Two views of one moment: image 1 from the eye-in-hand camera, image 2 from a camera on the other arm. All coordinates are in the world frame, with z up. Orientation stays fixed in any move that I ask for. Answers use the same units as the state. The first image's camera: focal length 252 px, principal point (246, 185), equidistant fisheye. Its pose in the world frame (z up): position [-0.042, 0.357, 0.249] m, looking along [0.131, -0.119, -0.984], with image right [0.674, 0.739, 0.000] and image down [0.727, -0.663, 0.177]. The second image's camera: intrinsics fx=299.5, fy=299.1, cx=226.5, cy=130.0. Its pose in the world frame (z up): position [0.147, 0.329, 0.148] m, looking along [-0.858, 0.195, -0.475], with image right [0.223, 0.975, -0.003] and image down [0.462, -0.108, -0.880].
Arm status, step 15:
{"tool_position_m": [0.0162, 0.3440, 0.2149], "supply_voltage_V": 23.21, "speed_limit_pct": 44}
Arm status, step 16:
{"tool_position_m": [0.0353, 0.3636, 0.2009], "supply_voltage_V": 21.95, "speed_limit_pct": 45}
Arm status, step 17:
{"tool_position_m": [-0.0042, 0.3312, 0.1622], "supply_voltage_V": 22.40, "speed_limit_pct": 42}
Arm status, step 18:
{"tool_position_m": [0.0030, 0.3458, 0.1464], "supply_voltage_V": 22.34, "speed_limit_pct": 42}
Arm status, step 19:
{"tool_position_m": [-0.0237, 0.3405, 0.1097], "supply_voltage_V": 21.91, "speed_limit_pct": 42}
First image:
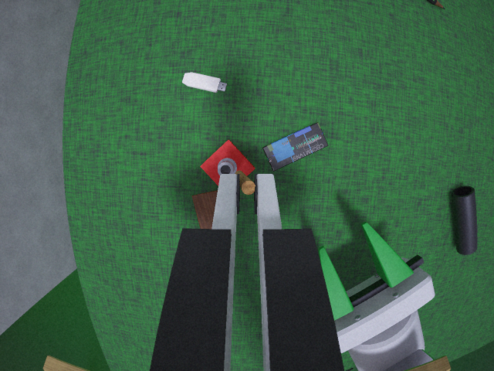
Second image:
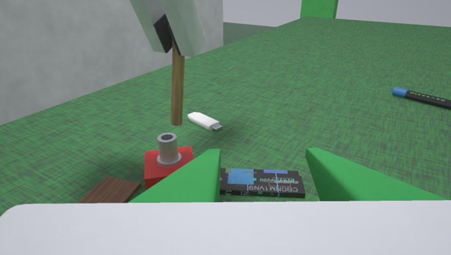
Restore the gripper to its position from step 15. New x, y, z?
[0.0162, 0.3440, 0.2149]

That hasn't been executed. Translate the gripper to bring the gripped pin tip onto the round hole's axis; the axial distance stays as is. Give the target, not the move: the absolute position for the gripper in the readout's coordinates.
[-0.0331, 0.3335, 0.1097]

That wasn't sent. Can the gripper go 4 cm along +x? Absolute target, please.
[0.0163, 0.3405, 0.1097]
